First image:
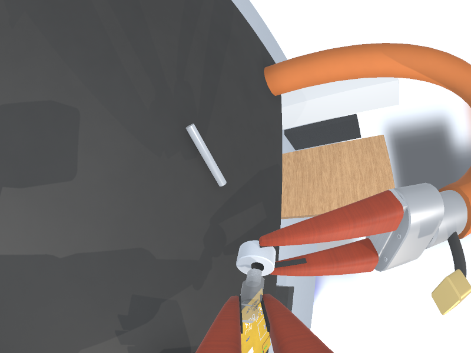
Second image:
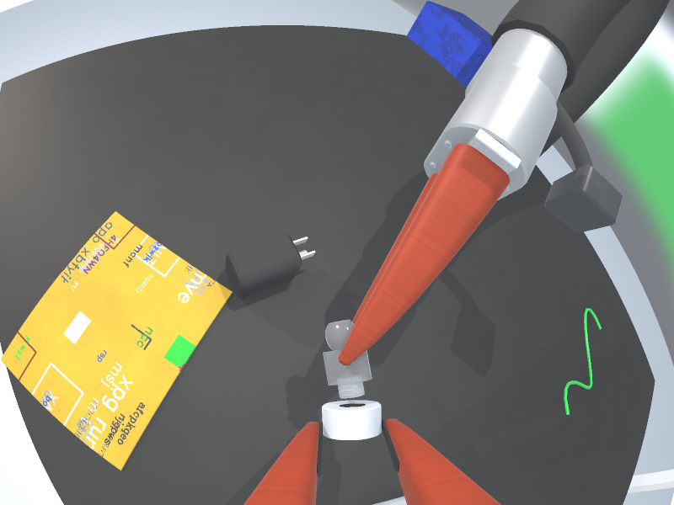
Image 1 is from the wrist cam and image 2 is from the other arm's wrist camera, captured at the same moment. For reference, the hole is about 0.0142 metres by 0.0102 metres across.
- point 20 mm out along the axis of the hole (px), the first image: [254, 288]
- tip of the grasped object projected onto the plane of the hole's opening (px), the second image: [352, 404]
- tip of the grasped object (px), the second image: [352, 396]
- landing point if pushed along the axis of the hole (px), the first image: [255, 266]
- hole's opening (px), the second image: [352, 405]
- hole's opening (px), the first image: [257, 267]

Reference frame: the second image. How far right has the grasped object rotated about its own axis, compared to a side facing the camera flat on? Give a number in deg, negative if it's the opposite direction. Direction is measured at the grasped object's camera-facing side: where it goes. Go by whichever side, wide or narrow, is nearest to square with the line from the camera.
-26
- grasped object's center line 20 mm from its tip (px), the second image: [346, 360]
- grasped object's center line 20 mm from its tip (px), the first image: [251, 294]
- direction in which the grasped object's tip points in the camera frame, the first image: [0.19, -0.68, 0.70]
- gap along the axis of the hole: 4.8 mm

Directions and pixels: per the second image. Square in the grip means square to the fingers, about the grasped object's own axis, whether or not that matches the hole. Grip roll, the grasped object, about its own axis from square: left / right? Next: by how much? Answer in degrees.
left, 23°

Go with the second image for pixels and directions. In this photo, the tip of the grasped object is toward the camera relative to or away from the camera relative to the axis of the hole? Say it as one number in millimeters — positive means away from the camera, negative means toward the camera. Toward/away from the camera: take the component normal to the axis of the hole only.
1.6

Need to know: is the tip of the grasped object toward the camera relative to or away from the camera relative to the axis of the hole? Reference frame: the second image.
away

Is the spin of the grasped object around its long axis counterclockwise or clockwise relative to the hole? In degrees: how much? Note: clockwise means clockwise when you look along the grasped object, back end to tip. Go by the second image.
clockwise, 30°

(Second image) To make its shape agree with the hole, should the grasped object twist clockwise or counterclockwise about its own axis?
counterclockwise

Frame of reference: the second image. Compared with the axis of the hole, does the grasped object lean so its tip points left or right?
right

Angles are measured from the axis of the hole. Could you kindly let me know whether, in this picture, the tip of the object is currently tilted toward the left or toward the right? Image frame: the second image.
The tip is tilted toward the right.
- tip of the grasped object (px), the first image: [254, 271]

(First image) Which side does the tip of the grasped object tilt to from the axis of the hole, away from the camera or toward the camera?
toward

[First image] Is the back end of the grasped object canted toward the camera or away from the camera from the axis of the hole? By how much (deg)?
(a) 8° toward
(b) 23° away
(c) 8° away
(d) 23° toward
c
